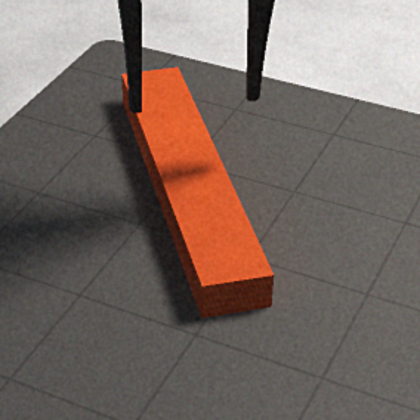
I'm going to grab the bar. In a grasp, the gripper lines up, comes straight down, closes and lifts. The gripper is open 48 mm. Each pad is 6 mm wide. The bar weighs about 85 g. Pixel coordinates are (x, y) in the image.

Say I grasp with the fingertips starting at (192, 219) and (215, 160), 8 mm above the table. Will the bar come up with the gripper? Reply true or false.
false
